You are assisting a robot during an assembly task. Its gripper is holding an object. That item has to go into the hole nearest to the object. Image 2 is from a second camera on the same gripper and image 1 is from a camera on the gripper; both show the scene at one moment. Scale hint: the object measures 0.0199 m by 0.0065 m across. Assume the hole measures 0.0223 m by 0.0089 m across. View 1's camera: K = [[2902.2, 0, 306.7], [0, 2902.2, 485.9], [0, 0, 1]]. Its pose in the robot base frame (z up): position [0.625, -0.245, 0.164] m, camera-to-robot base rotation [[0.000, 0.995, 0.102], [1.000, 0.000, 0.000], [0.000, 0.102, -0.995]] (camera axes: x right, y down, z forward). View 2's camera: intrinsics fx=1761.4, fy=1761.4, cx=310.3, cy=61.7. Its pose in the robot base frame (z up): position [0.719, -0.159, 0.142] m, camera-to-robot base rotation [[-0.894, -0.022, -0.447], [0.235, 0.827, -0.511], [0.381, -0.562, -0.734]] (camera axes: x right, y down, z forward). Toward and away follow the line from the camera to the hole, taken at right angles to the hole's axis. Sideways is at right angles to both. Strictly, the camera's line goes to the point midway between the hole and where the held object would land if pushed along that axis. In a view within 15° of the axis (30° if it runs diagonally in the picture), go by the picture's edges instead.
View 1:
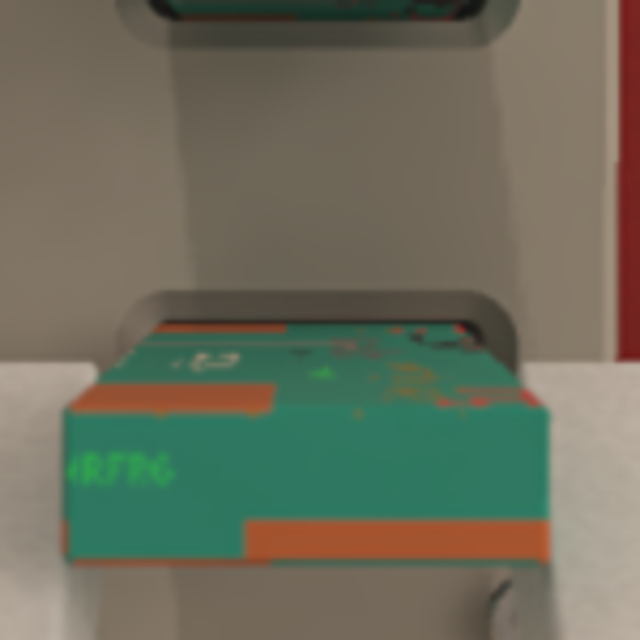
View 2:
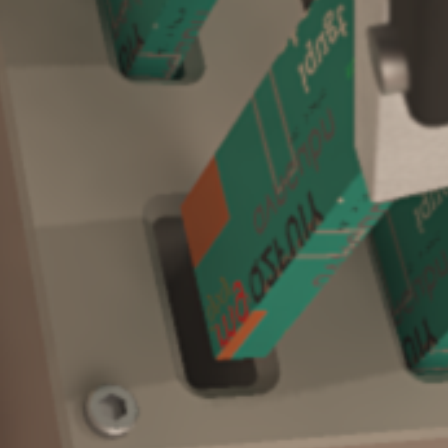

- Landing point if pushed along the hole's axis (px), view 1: (308, 373)
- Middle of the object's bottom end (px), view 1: (308, 374)
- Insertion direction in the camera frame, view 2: [-0.38, 0.56, 0.73]
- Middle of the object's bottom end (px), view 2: (222, 280)
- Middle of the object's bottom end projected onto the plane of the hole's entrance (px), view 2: (217, 287)
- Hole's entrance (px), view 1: (317, 388)
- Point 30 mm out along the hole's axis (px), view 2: (308, 156)
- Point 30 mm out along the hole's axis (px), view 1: (319, 425)
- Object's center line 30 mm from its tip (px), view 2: (322, 142)
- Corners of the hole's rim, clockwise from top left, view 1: (146, 320), (488, 320), (487, 456), (147, 456)
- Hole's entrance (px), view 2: (210, 291)
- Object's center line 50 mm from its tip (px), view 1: (307, 441)
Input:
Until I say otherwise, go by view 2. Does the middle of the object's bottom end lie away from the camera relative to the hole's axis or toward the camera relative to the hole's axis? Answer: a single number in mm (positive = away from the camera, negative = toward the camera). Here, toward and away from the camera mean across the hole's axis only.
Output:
1.1
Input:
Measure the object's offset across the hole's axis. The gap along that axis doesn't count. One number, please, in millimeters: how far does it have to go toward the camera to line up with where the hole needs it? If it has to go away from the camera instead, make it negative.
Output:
+1.1 mm
